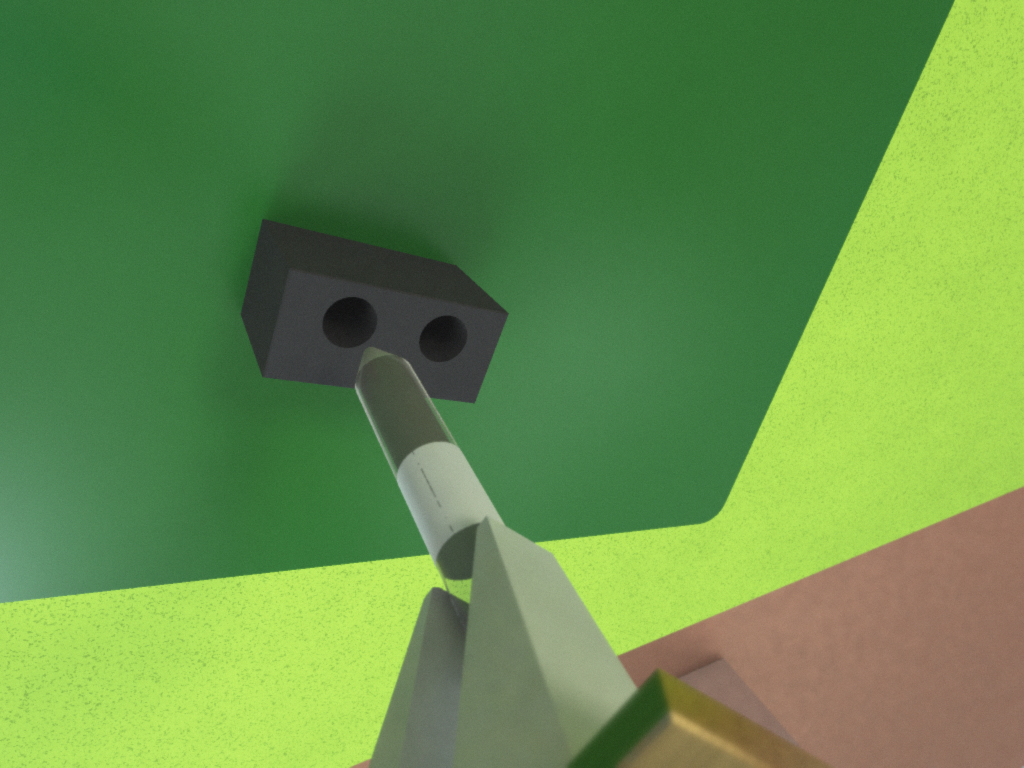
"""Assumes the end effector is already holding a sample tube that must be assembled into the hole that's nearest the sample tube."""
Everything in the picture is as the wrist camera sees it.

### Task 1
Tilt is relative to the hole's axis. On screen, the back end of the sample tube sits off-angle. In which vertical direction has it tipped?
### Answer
Down

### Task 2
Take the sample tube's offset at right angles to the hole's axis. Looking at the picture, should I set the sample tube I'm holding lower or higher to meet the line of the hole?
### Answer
higher

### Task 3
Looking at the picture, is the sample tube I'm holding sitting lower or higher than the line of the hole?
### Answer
lower

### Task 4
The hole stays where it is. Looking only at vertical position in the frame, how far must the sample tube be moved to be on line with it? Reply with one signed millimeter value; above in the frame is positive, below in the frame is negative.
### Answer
+1 mm
